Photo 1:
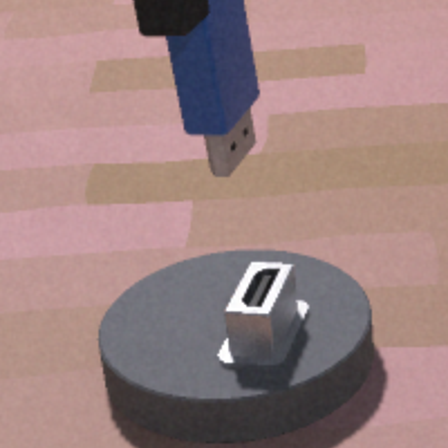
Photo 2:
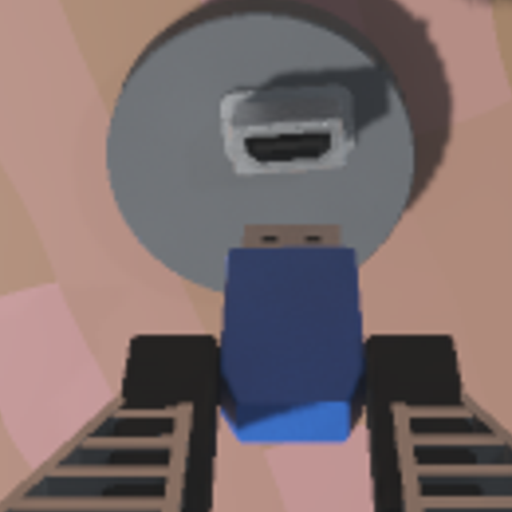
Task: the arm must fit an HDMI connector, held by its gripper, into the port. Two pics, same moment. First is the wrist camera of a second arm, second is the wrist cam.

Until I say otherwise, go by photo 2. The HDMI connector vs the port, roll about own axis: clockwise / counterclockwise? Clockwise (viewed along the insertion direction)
clockwise

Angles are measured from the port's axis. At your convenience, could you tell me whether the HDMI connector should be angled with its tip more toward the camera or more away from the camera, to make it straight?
Away

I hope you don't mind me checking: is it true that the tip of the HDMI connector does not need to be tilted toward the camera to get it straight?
Yes

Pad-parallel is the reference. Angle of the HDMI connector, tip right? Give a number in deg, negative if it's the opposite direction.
0

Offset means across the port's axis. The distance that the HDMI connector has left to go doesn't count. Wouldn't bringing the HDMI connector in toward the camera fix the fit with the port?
Yes

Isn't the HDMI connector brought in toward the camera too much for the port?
No
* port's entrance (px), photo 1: (259, 286)
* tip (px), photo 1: (232, 160)
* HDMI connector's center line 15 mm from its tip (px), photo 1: (218, 84)
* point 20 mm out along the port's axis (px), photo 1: (250, 195)
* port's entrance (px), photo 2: (288, 147)
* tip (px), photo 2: (292, 237)
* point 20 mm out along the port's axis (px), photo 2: (289, 199)
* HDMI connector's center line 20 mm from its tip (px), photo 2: (292, 315)
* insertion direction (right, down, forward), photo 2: [-0.02, -0.49, 0.87]
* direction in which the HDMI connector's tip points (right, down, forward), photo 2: [-0.01, -0.56, 0.83]
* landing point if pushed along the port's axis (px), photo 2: (290, 162)
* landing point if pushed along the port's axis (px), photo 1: (245, 286)

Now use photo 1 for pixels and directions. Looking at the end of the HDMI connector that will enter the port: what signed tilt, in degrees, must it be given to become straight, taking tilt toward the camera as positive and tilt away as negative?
-2°

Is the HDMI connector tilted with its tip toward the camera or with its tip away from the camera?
It's tilted 2° with its tip toward the camera.

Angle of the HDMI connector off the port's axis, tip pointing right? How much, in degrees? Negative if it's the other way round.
4

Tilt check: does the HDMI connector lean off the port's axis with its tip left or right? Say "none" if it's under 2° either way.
right
